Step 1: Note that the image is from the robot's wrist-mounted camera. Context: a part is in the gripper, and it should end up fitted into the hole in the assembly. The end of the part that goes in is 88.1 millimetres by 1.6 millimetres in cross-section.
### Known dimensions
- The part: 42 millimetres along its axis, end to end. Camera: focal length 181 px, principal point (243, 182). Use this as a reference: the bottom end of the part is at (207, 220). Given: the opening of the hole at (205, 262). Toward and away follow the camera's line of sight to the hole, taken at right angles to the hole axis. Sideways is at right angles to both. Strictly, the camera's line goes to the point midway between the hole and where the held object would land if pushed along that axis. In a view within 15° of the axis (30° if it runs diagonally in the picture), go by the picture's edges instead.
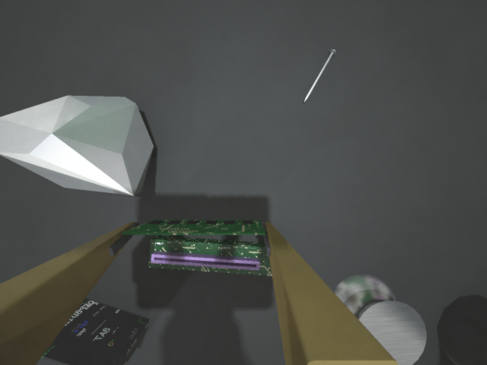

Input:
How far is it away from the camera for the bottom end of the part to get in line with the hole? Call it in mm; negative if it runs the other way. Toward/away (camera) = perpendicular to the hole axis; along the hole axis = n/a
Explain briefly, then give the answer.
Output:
Leading end at (207, 220), hole at (205, 262)
Gap along the axis ≈ 3.2 mm
Pushed straight in, it lands at (207, 219)
Its miss has a component of 37.9 px nearer to the camera
Scale that way ≈ 1.16 px/mm
Offset = 37.9 / 1.16 = 32.7 mm
Answer: 32.7

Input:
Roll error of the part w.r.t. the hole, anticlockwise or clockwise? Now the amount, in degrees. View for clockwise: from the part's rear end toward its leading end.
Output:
4° anticlockwise
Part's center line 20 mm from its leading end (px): (201, 225)
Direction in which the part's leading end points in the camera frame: [0.00, 0.01, 1.00]
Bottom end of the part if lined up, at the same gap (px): (204, 264)
